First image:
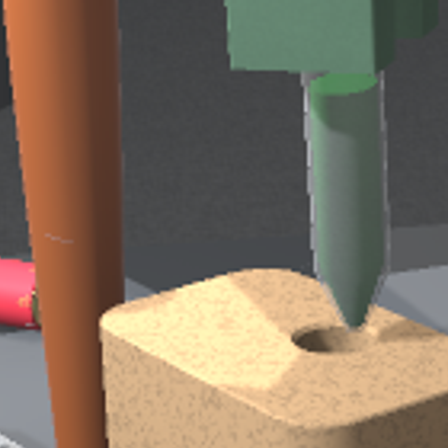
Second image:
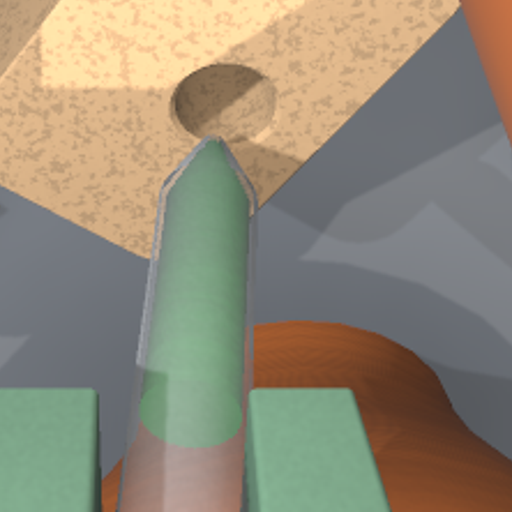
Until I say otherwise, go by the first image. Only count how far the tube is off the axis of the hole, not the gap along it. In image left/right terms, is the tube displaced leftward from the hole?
No
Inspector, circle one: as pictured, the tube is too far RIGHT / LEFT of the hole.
Right
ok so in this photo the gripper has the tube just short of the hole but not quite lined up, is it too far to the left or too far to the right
too far to the right
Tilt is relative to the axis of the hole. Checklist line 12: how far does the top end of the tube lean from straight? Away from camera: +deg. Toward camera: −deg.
-4°
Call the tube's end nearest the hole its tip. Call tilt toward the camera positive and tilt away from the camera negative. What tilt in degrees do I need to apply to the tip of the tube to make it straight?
+4°
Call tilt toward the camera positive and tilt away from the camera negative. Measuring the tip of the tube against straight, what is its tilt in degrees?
-4°
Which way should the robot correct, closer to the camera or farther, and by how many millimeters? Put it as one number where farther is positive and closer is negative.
+2.6 mm
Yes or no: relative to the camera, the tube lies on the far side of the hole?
No
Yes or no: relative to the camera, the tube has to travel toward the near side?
No
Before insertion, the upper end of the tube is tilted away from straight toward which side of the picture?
Left
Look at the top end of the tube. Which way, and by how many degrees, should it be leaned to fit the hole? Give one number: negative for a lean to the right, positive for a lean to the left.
-2°
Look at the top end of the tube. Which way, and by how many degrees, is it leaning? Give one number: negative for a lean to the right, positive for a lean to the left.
+2°
